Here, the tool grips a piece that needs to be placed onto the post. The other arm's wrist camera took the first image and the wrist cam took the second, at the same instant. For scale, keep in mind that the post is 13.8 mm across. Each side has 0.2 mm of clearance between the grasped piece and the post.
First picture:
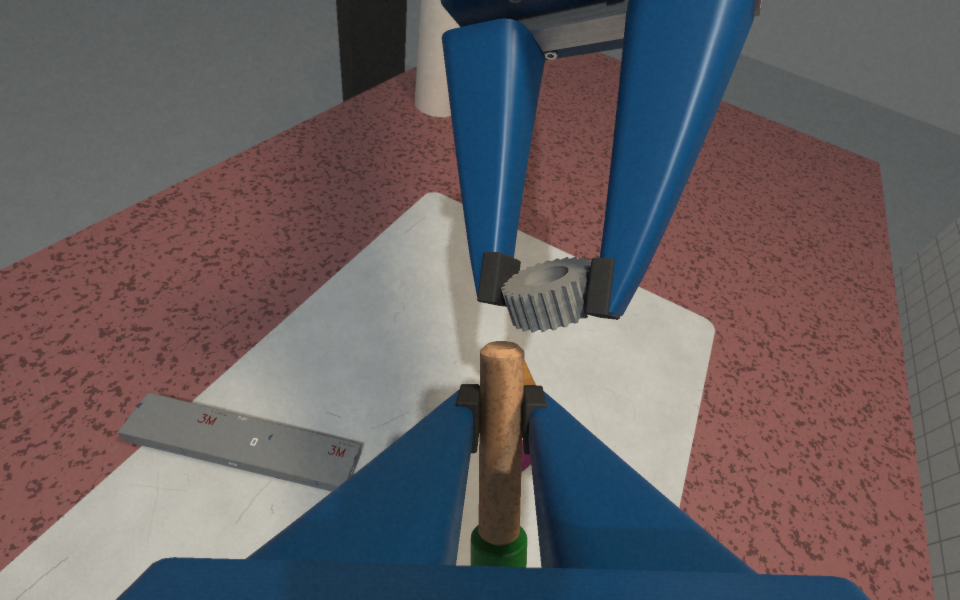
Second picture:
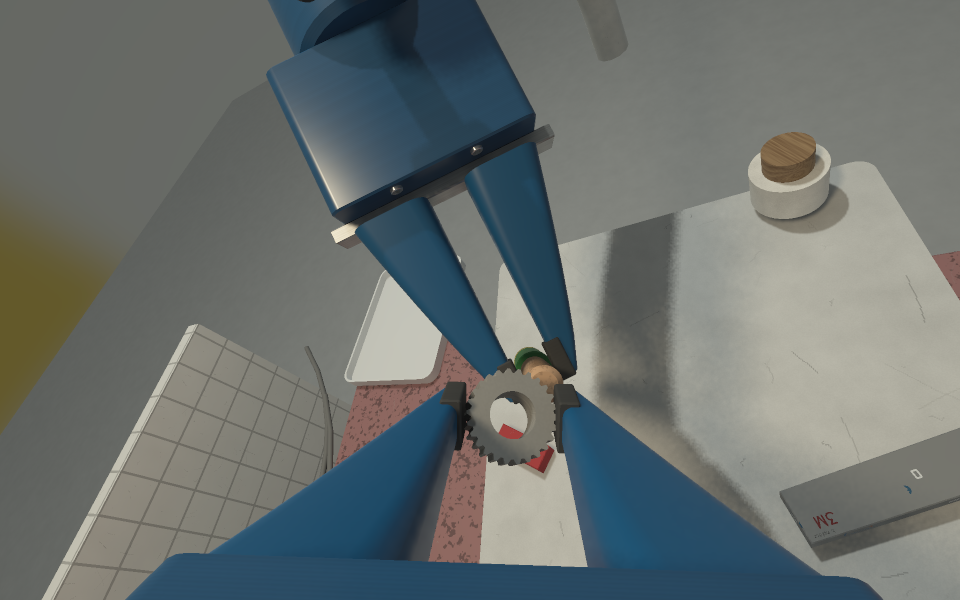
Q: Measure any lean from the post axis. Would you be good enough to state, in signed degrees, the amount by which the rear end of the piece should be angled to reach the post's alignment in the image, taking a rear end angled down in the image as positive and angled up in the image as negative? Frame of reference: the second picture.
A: +18°
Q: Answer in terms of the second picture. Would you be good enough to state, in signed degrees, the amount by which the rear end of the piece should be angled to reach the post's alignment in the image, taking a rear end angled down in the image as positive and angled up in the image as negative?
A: +18°
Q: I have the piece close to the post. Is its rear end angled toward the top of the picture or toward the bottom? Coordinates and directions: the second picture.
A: Top
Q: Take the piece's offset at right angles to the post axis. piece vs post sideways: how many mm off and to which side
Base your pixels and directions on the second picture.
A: 13.4 mm, left
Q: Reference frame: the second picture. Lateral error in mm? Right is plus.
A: -13.4 mm
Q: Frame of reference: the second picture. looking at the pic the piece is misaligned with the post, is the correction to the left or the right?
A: to the right
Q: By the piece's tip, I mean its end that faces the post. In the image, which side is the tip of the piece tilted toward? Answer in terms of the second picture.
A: Left
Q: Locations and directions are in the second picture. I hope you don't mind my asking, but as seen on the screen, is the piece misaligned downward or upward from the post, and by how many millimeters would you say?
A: Downward, 9.9 mm
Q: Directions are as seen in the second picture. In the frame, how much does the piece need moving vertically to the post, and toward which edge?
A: 9.9 mm, toward the top edge
